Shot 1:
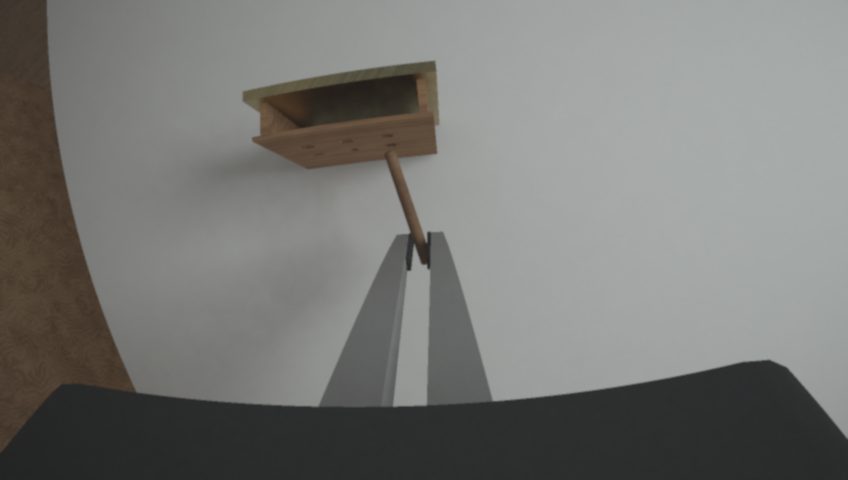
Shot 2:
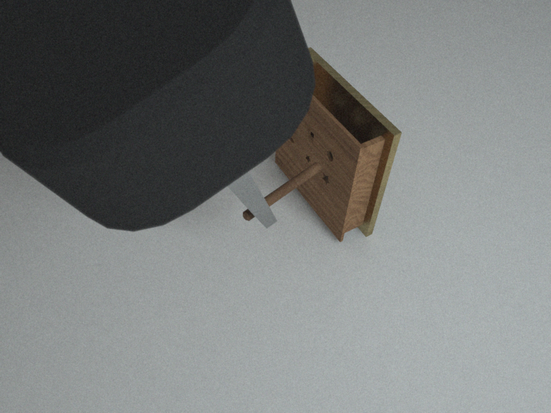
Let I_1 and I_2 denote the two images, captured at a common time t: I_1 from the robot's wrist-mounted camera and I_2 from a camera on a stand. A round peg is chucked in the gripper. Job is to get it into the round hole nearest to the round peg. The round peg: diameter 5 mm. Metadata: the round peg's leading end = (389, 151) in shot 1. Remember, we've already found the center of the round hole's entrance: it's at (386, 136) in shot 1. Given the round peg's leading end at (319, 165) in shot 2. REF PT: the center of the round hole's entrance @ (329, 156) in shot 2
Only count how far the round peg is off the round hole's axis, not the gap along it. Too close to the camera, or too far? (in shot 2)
Too far.
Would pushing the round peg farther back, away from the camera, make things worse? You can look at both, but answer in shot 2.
Yes
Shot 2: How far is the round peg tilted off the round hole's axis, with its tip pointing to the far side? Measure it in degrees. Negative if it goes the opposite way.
9
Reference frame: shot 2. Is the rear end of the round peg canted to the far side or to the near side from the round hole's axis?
Near side
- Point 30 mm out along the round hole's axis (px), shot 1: (393, 208)
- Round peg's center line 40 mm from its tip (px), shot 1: (419, 242)
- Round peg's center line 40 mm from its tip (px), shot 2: (260, 206)
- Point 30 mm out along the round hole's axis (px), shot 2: (277, 177)
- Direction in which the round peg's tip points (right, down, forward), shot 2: [0.72, -0.51, 0.47]
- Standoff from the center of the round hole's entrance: 5.8 mm
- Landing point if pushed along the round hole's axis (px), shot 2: (328, 161)
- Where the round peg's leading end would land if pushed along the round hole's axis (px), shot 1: (388, 138)
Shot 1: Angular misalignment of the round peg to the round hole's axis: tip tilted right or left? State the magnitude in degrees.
Left, 13°
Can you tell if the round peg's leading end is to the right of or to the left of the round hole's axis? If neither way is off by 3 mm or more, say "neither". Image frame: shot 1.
neither
